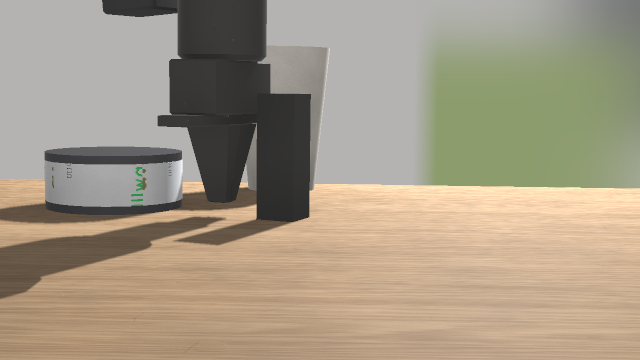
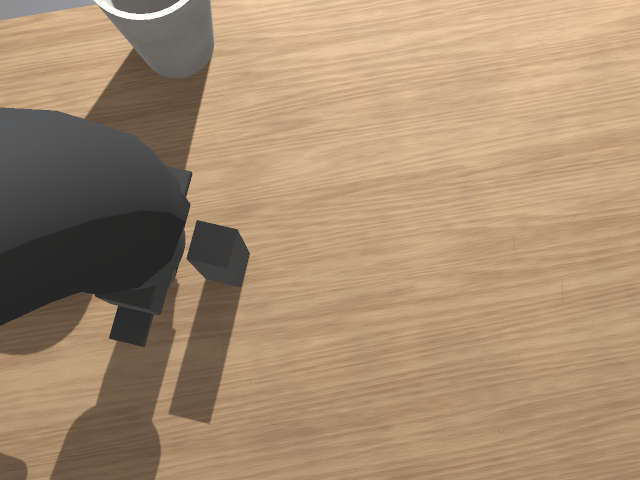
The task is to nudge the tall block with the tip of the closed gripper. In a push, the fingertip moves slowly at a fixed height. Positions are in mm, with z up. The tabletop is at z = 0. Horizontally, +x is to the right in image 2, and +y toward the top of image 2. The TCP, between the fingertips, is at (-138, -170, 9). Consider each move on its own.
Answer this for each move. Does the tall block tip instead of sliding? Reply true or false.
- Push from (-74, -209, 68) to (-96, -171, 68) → true
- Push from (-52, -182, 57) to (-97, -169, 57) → true
